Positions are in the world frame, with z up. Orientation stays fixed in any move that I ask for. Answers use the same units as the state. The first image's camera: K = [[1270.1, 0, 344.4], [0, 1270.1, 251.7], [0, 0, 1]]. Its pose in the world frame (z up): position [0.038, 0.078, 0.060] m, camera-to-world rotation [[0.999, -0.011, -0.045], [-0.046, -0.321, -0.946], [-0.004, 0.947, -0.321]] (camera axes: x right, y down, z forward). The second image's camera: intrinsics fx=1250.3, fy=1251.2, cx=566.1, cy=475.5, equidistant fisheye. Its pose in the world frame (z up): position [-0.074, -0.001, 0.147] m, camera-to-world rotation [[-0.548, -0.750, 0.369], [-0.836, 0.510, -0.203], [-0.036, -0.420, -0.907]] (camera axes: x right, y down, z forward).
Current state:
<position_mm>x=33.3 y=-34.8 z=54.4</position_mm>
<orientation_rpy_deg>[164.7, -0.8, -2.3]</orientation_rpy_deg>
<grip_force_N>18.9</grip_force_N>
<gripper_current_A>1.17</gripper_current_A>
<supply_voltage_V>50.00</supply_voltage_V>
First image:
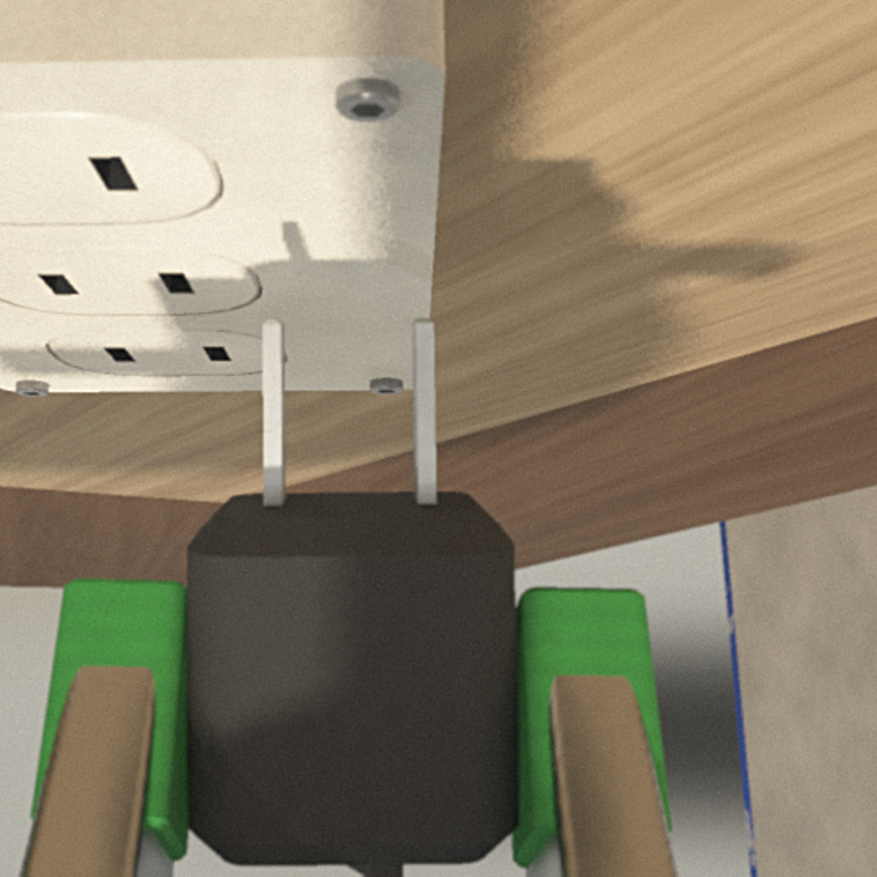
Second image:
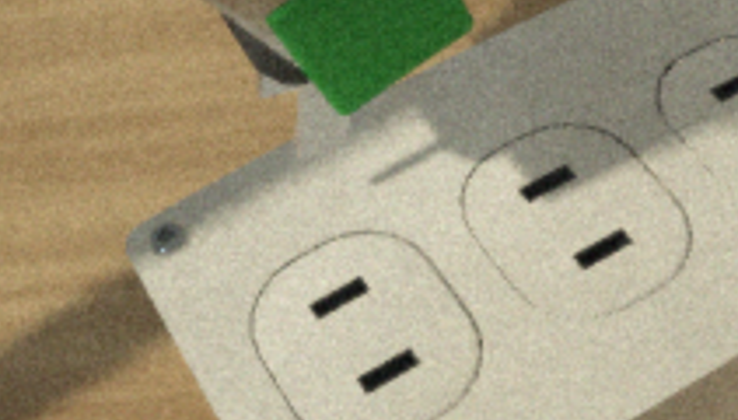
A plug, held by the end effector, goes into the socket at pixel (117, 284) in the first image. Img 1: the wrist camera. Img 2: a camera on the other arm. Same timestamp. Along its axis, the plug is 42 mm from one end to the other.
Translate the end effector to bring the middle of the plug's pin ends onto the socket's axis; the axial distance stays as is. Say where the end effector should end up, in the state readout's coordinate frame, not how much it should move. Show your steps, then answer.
Now at x=33.3 y=-34.8 z=54.4
Move by x=-25.7 y=-23.9 z=0.0
x: 33.3 - 25.7 = 7.6
y: -34.8 - 23.9 = -58.7
z: 54.4 + 0.0 = 54.4
Final answer: x=7.6 y=-58.7 z=54.4
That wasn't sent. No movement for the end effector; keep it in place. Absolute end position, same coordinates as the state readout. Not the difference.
x=33.3 y=-34.8 z=54.4
